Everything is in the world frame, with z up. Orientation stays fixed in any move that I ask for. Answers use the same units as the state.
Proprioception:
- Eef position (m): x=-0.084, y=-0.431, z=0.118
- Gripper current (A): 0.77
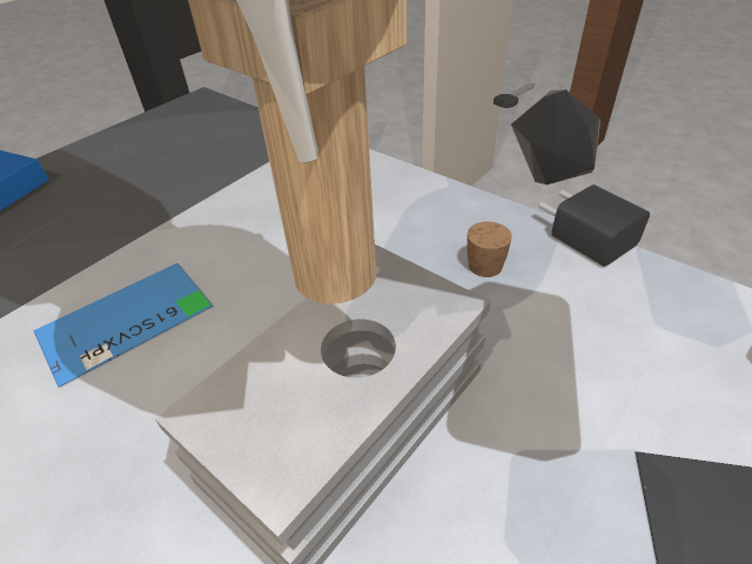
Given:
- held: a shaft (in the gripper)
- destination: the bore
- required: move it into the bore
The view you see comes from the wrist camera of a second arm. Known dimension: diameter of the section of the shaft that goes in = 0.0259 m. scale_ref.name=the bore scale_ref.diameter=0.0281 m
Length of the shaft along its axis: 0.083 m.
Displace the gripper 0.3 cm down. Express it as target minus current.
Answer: x=0.000, y=0.000, z=-0.003

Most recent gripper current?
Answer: 0.77 A

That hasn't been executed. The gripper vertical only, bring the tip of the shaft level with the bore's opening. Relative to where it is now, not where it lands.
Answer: x=0.000, y=0.000, z=-0.038
